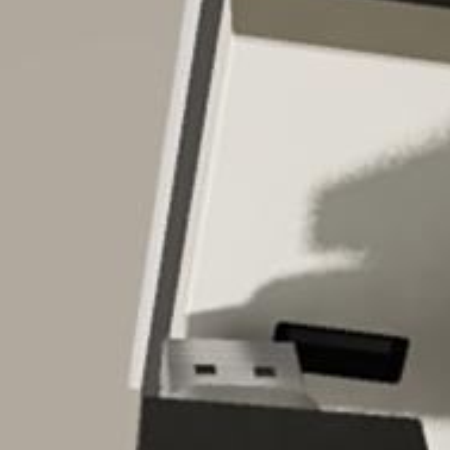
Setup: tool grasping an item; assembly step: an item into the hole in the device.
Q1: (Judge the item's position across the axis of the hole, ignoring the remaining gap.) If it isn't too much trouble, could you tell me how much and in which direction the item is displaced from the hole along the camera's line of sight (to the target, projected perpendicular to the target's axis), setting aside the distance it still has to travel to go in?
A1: 2.1 mm toward the camera
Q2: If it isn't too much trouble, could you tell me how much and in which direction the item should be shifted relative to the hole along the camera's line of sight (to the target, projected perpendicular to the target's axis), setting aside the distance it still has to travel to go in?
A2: 2.1 mm away from the camera
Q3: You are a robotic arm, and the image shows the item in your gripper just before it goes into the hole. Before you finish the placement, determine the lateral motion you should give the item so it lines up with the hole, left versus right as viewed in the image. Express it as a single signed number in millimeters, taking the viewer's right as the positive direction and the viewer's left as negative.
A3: +10.3 mm
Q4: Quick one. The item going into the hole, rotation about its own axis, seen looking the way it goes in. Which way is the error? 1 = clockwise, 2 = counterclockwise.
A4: 2
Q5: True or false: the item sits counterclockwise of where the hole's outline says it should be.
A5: True.
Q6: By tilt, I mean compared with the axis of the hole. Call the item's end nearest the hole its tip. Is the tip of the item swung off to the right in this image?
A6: No.
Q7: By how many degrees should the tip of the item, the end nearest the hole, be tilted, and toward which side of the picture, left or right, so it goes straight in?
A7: 4° to the right
